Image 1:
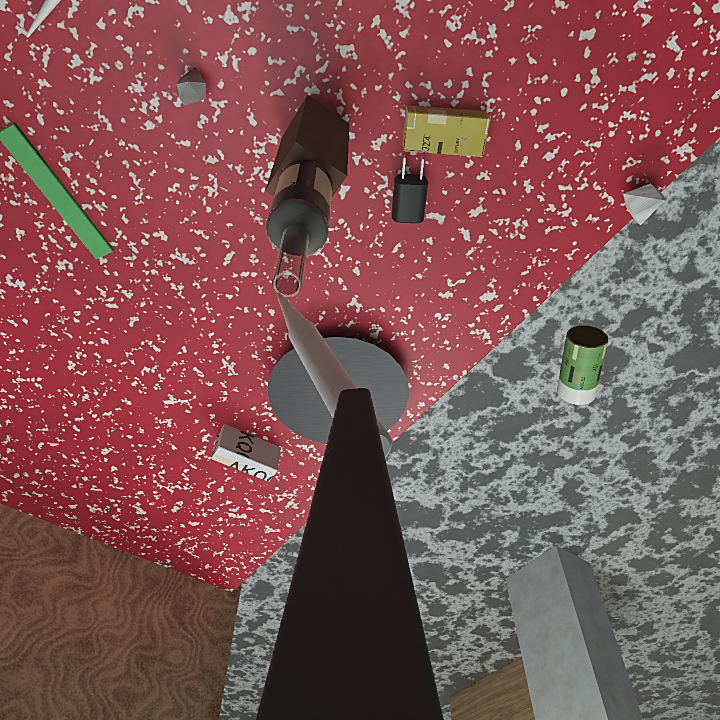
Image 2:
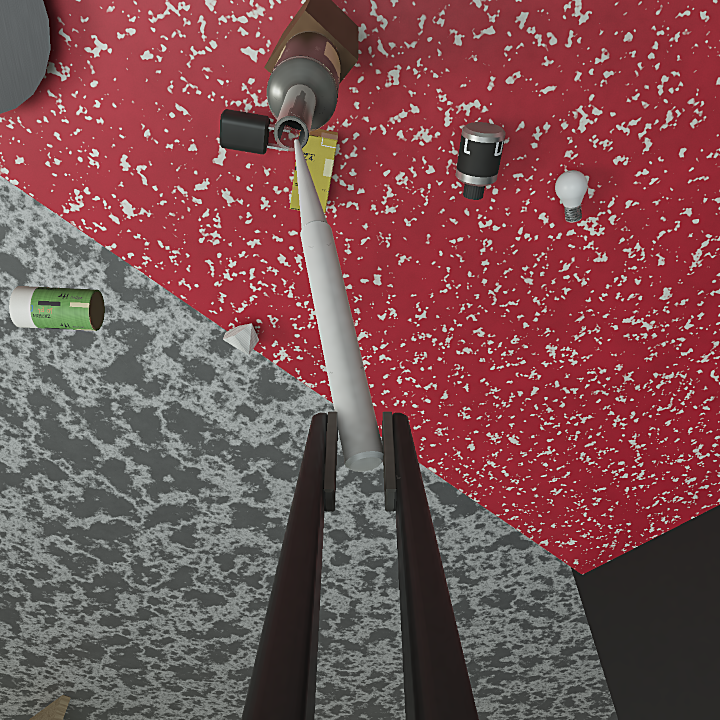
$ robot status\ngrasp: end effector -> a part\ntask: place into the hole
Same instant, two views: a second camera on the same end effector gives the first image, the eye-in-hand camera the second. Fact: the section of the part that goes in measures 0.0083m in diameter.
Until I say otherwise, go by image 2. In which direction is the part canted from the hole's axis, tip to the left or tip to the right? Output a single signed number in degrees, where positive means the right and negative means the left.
-16

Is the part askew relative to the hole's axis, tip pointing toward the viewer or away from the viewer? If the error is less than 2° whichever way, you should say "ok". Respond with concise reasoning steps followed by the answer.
Tip at [296, 141]
50 mm back along its center line: [319, 246]
If it were straight, that would be at [281, 199]
The difference has a component of 38.6 px away from the viewer
At about 3.21 px/mm, that's 38.6 / 3.21 = 12.0 mm
Its tail end leans asin(12.0 / 50) = 14° that way, so its tip points toward the viewer
Answer: Toward

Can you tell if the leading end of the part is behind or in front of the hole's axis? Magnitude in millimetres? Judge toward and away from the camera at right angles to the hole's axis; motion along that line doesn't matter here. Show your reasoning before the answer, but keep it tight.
Image 2: tip at [296, 141], hole at [291, 134]
Image 1: tip at [278, 294], hole at [287, 284]
Let g be the gap along the axis, d the offset away from image 2's camera, and s the offset to the right in image 2
s ≈ 2.4 mm
In image 2 it looks 1.6 mm out along the axis: 0.31 g + 0.95 d - 0.02 s = 1.6
In image 1 it looks 4.5 mm out along the axis: 0.51 g - 0.02 d - 0.86 s = 4.5
Solving: g = 12.8 mm, d = -2.4 mm
Answer: 2.4 mm in front

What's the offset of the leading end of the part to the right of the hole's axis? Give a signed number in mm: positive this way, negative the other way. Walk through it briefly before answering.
Tip at [296, 141], hole at [291, 134]
Gap along the axis ≈ 12.7 mm
Pushed straight in, it lands at [299, 129]
Its miss has a component of 6.9 px to the right
Scale that way ≈ 2.85 px/mm
Offset = 6.9 / 2.85 = 2.4 mm
Answer: 2.4
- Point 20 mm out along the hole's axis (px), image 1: [282, 310]
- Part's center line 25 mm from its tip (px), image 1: [291, 314]
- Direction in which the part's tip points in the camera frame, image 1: [-0.29, -0.38, 0.88]
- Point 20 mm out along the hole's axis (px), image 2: [285, 153]
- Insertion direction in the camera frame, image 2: [0.00, -0.60, 0.80]
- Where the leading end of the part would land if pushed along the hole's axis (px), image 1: [282, 278]

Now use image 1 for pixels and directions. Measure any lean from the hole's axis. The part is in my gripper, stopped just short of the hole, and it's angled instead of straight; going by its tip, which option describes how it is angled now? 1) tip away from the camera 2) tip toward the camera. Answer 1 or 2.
1

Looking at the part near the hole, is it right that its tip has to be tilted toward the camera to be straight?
Yes
